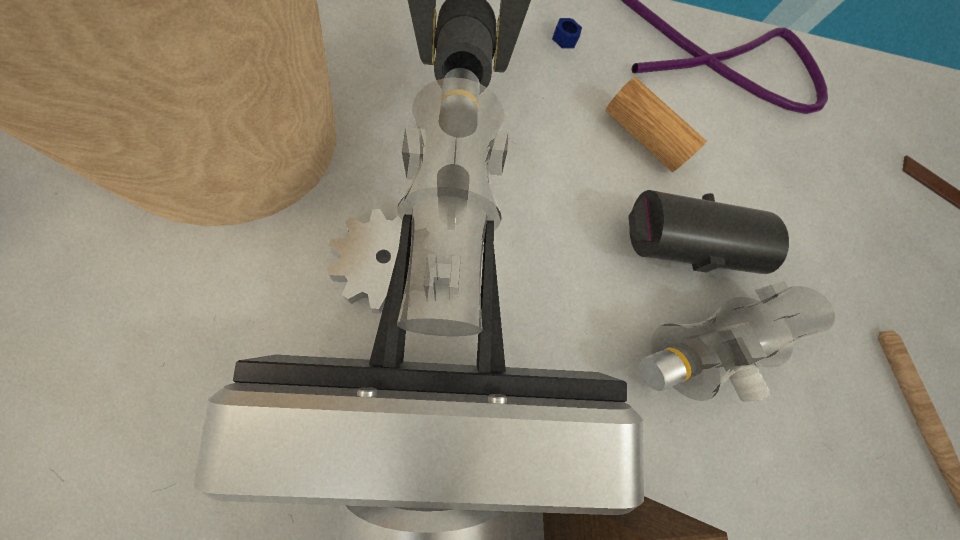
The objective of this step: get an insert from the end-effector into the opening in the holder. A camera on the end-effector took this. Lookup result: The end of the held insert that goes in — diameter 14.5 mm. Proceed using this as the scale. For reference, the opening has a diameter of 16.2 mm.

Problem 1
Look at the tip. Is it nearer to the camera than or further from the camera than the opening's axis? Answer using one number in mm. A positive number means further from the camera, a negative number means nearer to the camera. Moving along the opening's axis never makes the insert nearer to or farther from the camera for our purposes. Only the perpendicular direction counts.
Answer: 0
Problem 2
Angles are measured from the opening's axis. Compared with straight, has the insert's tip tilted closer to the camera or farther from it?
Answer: Closer to the camera.
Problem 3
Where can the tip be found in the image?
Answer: (461, 83)
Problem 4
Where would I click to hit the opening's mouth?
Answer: (462, 72)
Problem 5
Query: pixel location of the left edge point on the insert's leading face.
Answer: (444, 81)
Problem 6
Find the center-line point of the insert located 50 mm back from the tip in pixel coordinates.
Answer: (452, 191)
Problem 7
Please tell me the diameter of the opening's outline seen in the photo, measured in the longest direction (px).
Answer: 41 px
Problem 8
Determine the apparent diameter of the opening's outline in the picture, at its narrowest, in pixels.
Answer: 38 px
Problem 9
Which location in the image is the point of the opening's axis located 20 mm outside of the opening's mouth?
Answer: (460, 104)
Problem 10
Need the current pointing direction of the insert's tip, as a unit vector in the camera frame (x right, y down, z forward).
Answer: [0.05, -0.93, 0.36]
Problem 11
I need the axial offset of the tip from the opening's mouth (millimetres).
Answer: 7 mm
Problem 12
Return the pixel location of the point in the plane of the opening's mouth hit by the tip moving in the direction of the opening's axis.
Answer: (462, 72)
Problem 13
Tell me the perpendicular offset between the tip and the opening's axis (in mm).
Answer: 0 mm
